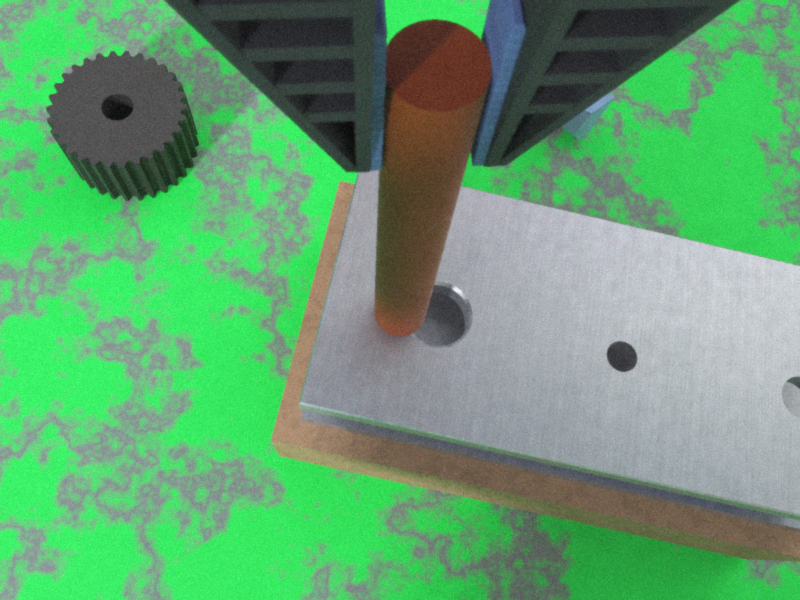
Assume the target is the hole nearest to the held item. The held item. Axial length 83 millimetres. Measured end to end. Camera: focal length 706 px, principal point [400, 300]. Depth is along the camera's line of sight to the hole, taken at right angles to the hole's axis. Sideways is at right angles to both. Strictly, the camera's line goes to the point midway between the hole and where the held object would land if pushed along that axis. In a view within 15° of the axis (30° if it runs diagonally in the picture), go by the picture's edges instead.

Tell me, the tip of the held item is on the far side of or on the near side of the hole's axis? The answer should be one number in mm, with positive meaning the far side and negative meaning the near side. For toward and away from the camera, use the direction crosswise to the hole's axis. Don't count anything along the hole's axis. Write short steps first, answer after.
Leading end at [400, 311], hole at [438, 314]
Gap along the axis ≈ 1.1 mm
Pushed straight in, it lands at [399, 313]
Its miss has a component of 14.3 px to the near side
Scale that way ≈ 4.44 px/mm
Offset = 14.3 / 4.44 = 3.2 mm
=> -3.2
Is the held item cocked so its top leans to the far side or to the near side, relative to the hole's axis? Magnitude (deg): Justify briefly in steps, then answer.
If it were straight, the held item would be seen about 19° from end-on
It's seen about 18° from end-on
Its top leans 19 - 18 = 1° to the near side, so its leading end points to the far side
=> Near side, 1 deg
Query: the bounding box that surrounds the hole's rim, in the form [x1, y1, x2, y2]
[406, 284, 469, 345]
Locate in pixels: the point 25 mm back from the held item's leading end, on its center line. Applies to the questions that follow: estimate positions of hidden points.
[406, 269]
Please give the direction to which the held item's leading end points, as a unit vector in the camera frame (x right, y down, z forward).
[-0.05, 0.31, 0.95]
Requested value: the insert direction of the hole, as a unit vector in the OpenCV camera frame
[-0.10, 0.32, 0.94]
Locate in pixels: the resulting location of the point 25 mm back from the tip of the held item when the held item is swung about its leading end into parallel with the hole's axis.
[414, 268]
